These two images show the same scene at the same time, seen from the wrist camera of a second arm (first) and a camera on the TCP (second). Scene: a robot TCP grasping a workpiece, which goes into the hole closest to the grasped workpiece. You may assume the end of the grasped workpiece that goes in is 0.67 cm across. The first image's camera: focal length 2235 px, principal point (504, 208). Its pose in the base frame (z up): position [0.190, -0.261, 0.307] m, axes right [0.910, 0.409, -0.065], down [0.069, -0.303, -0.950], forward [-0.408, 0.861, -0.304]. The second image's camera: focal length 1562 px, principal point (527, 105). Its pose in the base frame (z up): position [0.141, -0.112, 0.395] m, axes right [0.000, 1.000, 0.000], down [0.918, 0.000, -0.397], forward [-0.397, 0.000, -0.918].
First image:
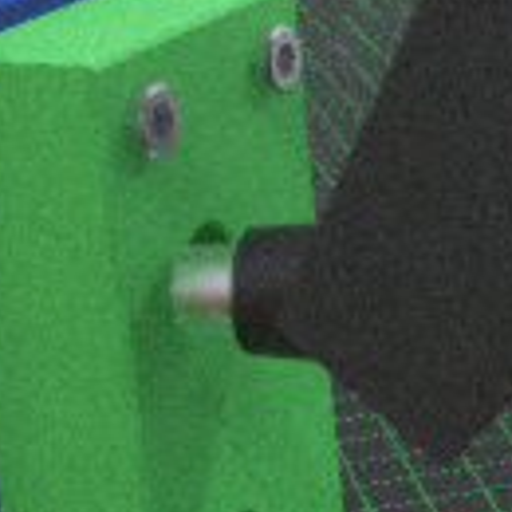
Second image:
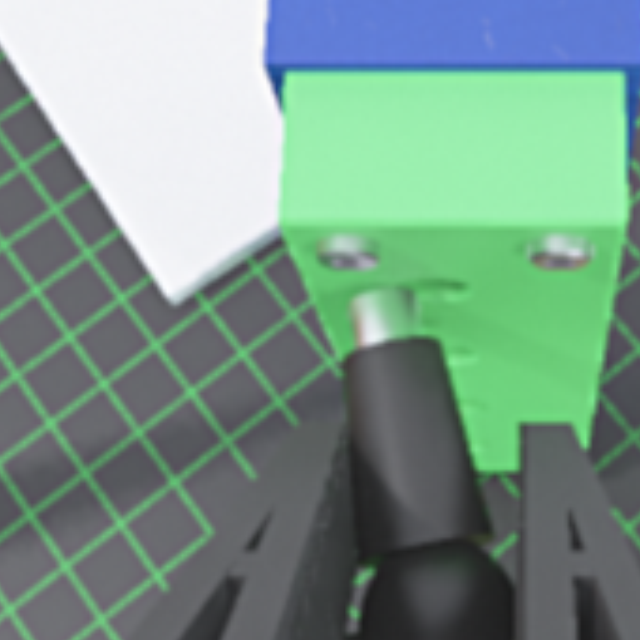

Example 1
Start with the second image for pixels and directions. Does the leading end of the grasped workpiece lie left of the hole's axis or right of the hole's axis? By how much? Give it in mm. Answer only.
5 mm left
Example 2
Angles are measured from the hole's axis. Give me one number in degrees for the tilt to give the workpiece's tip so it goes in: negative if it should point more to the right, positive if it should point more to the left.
-12.0°
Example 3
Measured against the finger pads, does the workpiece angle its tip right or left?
Left
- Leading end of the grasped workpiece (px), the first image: (185, 290)
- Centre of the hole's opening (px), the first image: (210, 268)
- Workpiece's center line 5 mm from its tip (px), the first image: (247, 291)
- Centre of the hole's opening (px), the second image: (433, 290)
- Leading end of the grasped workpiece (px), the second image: (381, 298)
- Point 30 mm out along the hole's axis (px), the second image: (425, 621)
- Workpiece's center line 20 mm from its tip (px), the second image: (419, 509)
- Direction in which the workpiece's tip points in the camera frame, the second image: [-0.21, -0.90, 0.39]
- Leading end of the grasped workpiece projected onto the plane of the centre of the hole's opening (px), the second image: (382, 290)
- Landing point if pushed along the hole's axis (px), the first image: (176, 289)
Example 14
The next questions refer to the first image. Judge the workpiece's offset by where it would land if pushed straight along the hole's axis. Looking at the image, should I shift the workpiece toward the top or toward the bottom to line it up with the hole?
Shift it toward the top of the image.
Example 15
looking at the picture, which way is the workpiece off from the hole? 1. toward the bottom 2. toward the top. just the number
1
